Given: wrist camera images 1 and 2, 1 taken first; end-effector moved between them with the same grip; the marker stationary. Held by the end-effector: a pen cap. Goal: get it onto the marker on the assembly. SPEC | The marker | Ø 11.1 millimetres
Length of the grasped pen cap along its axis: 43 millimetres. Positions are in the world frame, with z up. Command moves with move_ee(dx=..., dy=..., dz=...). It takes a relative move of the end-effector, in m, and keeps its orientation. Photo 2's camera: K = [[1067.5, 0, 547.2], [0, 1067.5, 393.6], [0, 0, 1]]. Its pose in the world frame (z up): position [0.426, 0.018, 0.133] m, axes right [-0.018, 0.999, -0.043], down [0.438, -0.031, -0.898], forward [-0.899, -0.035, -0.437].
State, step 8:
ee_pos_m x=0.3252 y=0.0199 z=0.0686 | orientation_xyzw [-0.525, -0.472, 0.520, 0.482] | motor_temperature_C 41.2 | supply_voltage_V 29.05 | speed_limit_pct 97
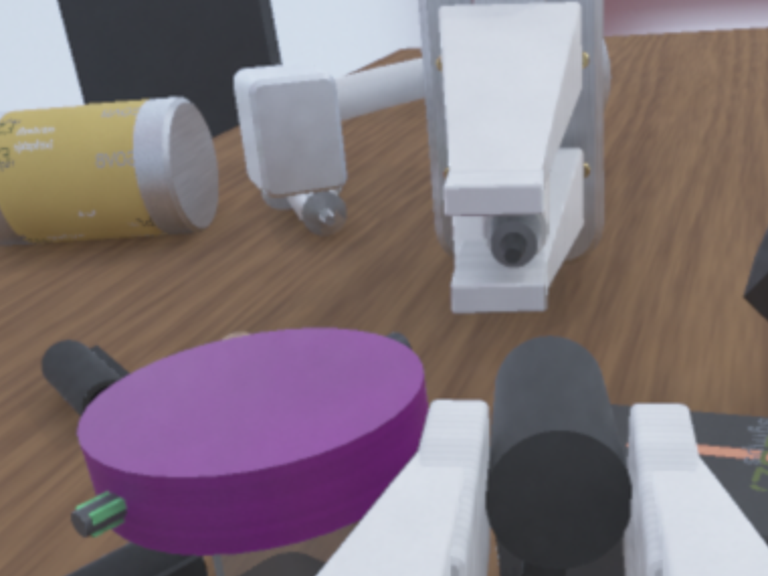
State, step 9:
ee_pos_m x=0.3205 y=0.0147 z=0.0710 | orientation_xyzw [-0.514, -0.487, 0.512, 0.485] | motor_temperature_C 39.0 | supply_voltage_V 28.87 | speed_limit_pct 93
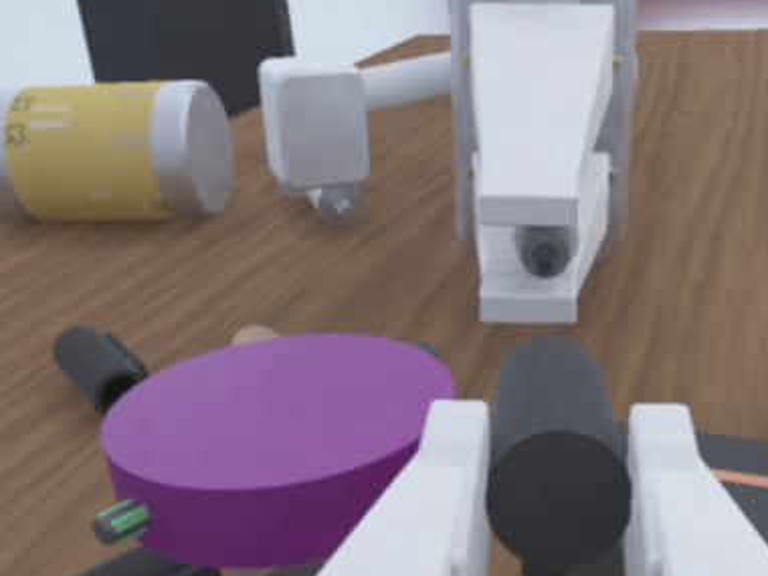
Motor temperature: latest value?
39.0 C
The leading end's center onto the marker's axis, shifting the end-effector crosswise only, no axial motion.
move_ee(dx=0.0000, dy=-0.0021, dz=-0.0029)
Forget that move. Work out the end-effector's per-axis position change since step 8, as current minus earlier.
x=-0.0047 y=-0.0052 z=0.0024
